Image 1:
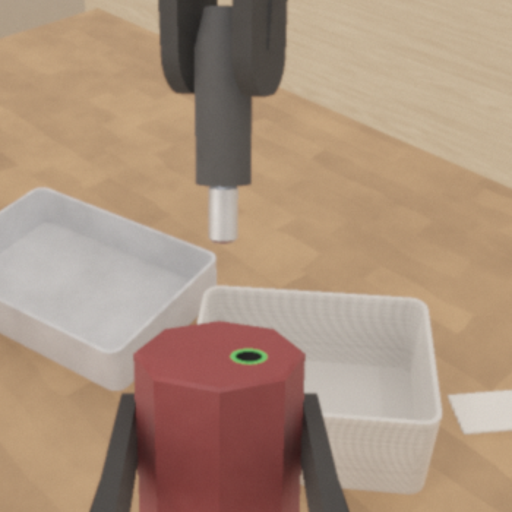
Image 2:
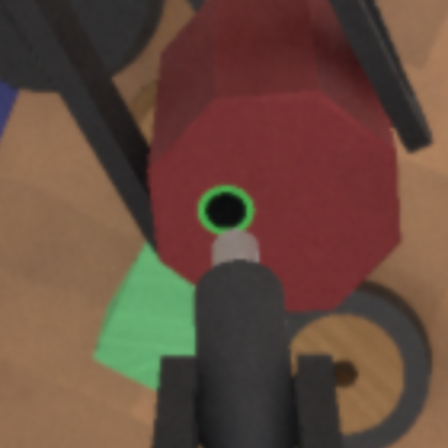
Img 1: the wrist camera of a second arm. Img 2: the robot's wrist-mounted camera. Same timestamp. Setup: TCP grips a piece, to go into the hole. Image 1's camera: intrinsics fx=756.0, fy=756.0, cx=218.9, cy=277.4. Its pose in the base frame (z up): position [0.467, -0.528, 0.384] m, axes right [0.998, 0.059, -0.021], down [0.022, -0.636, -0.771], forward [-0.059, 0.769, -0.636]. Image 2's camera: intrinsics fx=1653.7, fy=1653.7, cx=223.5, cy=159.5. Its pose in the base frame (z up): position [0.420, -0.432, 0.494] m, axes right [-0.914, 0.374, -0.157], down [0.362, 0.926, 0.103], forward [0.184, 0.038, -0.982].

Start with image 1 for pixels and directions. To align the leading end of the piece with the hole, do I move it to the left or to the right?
Right
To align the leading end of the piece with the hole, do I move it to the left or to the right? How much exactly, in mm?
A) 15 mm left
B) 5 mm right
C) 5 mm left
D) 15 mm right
B
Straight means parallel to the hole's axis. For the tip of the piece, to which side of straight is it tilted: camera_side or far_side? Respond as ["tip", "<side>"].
["tip", "camera_side"]
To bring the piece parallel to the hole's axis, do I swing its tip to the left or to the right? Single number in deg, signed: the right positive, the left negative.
0
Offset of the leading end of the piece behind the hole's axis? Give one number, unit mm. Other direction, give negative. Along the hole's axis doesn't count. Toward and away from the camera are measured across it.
-8
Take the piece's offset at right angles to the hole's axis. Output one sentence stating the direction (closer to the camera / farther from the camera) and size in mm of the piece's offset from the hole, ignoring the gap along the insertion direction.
The piece is 8 mm closer to the camera.
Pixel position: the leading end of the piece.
(223, 242)
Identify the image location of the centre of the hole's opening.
(248, 356)
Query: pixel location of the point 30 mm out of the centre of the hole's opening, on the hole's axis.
(250, 217)
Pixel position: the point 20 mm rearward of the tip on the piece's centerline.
(223, 134)
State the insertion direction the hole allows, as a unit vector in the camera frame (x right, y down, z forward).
[0.00, 0.95, 0.31]
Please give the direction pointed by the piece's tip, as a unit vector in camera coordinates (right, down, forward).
[0.00, 0.97, 0.22]
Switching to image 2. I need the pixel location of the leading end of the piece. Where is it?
(234, 244)
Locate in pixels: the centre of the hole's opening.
(225, 210)
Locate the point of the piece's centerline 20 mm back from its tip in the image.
(242, 344)
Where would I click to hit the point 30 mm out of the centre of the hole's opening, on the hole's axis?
(224, 324)
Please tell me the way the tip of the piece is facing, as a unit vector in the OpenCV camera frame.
[-0.03, -0.51, 0.86]
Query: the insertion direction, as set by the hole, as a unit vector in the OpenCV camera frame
[0.01, -0.44, 0.90]
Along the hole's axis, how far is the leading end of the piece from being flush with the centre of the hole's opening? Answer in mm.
27 mm
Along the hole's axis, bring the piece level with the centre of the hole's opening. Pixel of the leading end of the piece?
(235, 148)
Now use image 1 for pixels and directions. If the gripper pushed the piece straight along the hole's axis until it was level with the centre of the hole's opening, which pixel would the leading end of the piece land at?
(223, 372)
